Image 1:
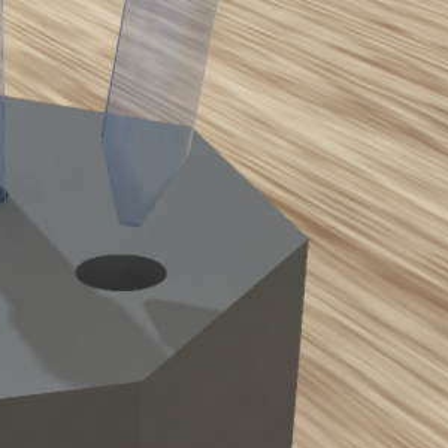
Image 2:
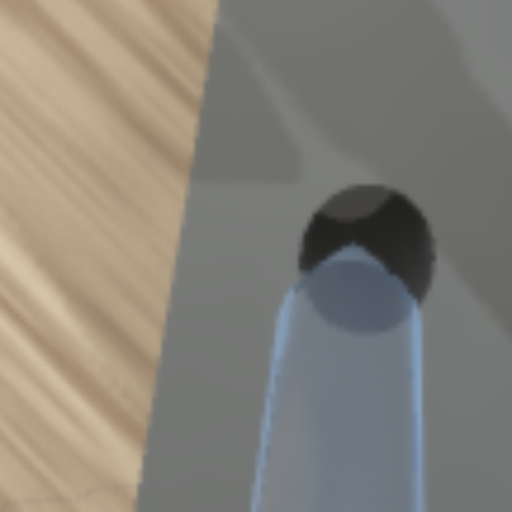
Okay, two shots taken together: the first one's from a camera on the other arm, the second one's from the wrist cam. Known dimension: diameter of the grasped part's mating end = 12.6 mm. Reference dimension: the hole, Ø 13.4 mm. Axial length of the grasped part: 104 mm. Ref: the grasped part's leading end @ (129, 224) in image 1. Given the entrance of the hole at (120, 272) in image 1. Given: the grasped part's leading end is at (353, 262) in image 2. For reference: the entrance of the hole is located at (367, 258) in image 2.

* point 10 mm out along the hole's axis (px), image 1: (122, 208)
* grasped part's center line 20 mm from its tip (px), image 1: (155, 83)
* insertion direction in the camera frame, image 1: [0.05, 0.88, 0.47]
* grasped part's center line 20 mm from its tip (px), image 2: (345, 394)
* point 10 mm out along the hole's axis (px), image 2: (373, 286)
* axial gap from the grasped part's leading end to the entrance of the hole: 9 mm
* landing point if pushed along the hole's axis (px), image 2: (349, 239)
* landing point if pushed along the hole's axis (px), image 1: (128, 278)
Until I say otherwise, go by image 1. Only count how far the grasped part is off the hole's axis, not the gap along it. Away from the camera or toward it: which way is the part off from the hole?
toward
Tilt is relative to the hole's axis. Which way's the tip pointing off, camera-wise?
Toward the camera.
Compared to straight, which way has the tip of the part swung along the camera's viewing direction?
Toward the camera
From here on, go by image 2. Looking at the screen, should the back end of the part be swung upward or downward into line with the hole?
upward
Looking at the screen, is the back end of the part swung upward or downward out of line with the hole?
downward
